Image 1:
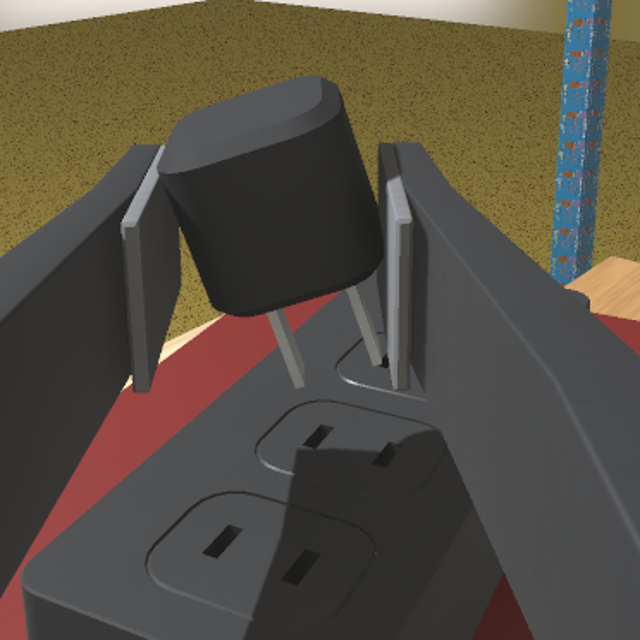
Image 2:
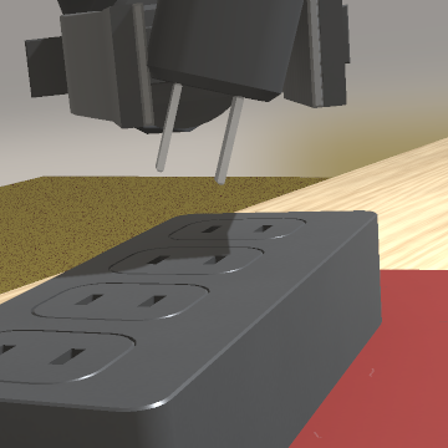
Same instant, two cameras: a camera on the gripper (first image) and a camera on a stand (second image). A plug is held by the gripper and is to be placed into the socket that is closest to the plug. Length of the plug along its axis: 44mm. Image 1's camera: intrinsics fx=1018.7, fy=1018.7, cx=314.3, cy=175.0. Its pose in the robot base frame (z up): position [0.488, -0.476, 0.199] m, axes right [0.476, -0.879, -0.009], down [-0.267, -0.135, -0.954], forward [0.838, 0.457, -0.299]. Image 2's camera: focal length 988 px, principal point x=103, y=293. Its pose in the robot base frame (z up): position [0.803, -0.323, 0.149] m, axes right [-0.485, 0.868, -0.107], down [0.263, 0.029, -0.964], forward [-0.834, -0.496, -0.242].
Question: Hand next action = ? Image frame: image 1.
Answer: Swing the plug's back end 18 degrees right and 3 degrees farther from the camera, pivoting on its lower end. Twist it 27 degrees clockwise, as seen from its back end. Shift the plug 2 mm right and 4 mm farther from the camera. Then slide it straight in.
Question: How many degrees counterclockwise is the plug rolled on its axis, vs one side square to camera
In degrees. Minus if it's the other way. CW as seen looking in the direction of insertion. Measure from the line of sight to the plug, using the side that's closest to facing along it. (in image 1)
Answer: -8
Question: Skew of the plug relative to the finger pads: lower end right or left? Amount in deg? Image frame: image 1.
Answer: 18 degrees right
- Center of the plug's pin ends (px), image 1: x=338, y=367
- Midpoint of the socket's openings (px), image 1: x=352, y=445
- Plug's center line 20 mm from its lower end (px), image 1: x=298, y=258
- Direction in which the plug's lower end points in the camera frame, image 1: [0.31, 0.90, 0.32]
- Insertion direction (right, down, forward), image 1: [0.01, 0.95, 0.30]
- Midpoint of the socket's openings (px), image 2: x=186, y=260
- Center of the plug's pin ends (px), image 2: x=188, y=176
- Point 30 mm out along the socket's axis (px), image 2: x=173, y=114
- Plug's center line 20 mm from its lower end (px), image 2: x=210, y=80
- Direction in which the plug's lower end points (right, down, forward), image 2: [-0.20, 0.96, 0.21]
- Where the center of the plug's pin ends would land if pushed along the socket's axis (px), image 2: x=195, y=254
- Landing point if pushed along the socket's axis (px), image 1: x=339, y=458
